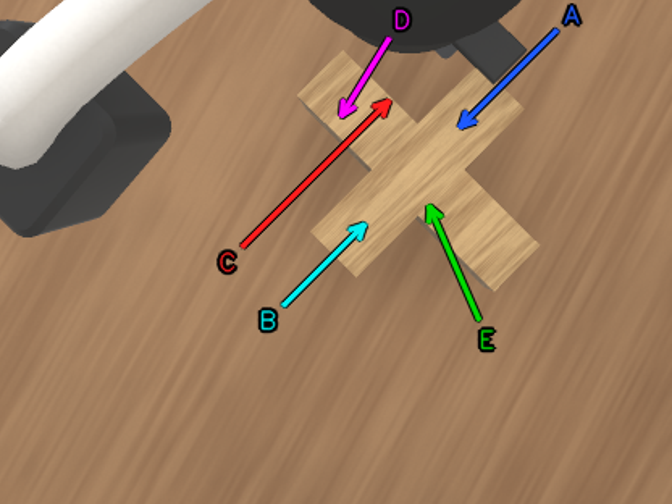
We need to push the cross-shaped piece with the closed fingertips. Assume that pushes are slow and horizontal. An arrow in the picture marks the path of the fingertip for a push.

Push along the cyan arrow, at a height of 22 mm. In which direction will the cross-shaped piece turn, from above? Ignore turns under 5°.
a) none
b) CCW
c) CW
a
